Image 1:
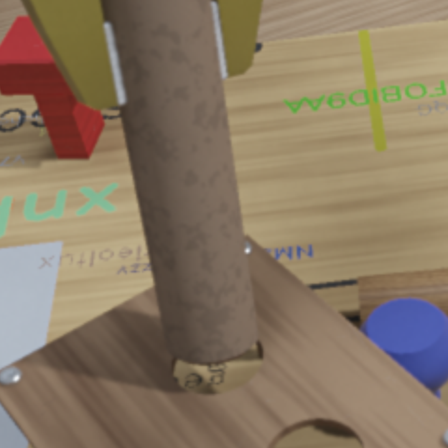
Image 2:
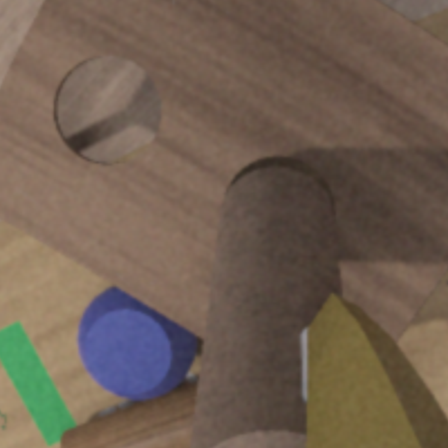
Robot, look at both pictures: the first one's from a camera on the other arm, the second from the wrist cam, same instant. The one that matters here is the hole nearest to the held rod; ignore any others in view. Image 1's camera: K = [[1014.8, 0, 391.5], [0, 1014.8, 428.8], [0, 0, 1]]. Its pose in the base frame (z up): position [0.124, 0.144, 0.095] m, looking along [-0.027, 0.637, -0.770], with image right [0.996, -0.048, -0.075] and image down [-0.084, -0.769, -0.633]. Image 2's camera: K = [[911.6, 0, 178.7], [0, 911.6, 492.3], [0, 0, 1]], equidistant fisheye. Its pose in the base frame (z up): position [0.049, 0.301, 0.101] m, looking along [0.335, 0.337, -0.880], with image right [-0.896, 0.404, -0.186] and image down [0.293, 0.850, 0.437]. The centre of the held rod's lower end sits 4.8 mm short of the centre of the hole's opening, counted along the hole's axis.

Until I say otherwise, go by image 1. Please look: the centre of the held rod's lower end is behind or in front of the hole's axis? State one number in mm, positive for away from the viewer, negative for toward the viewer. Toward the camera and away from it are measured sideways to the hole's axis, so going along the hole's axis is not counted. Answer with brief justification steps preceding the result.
Tip at (213, 346), hole at (217, 359)
Gap along the axis ≈ 4.8 mm
Pushed straight in, it lands at (217, 359)
Its miss has a component of 0.1 px toward the viewer
Scale that way ≈ 2.82 px/mm
Offset = 0.1 / 2.82 = 0.0 mm
So: 0.0
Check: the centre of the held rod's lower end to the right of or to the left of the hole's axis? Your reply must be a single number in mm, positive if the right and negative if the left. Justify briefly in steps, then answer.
Tip at (213, 346), hole at (217, 359)
Gap along the axis ≈ 4.8 mm
Pushed straight in, it lands at (217, 359)
Its miss has a component of 0.0 px to the right
Scale that way ≈ 4.03 px/mm
Offset = 0.0 / 4.03 = 0.0 mm
So: 0.0
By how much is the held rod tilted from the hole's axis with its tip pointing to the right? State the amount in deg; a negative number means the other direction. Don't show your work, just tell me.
-6
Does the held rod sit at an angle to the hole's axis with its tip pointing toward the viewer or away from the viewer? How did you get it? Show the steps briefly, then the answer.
If it were straight, the held rod would be seen about 46° from end-on
It's seen about 62° from end-on
Its rear end leans 62 - 46 = 16° away from the viewer, so its tip points toward the viewer
So: Toward
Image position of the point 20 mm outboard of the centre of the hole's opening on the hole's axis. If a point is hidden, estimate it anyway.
(199, 301)
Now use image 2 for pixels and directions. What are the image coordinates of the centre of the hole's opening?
(278, 211)
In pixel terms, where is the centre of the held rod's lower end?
(276, 214)
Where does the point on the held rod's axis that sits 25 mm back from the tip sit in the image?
(276, 274)
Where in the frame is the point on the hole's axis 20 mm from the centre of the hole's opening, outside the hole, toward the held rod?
(270, 227)
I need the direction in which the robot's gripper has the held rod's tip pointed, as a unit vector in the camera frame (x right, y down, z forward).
[0.09, -0.68, 0.73]
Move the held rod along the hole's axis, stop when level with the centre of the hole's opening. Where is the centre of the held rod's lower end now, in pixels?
(278, 211)
